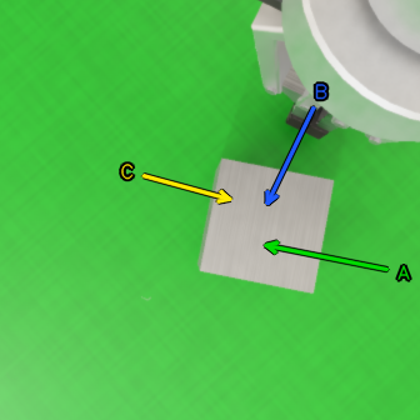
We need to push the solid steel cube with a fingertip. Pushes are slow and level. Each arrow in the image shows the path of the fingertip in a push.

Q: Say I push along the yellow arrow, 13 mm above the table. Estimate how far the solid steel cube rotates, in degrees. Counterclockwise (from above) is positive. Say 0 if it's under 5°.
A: -15
